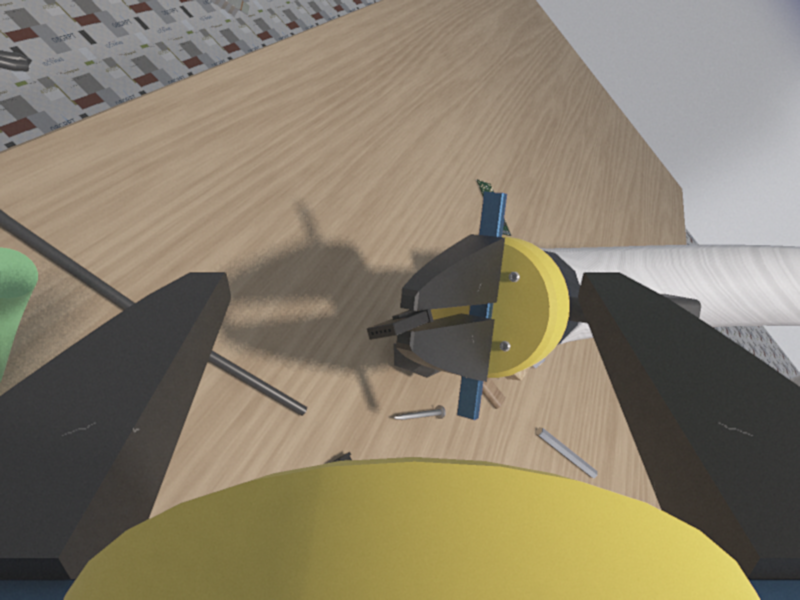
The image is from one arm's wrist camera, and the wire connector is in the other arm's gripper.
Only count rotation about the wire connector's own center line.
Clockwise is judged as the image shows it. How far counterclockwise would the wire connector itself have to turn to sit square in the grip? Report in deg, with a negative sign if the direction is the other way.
-19.2

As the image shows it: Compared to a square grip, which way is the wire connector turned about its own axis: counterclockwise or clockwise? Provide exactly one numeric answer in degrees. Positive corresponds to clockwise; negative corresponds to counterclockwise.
-19.2

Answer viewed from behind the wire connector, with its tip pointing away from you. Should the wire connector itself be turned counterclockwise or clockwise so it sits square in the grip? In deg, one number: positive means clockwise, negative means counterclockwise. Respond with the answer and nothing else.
-19.2

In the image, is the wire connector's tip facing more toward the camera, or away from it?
Toward

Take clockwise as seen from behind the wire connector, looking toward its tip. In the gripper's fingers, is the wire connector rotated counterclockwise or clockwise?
Clockwise
